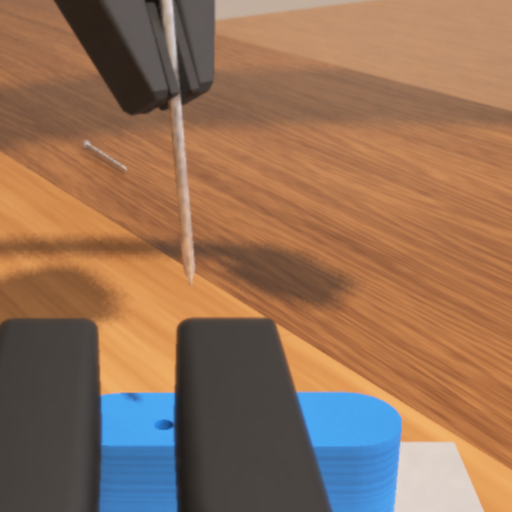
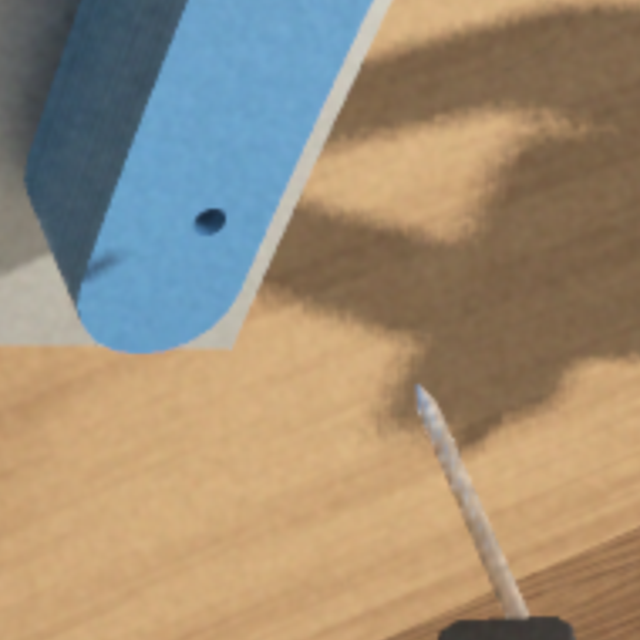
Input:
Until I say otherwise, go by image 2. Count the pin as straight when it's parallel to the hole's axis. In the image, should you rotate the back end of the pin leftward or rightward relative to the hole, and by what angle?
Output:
Rightward, 6°
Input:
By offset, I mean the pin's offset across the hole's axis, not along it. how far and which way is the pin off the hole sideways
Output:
9.2 mm right
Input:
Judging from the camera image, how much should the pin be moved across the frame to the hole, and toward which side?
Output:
9.2 mm toward the left
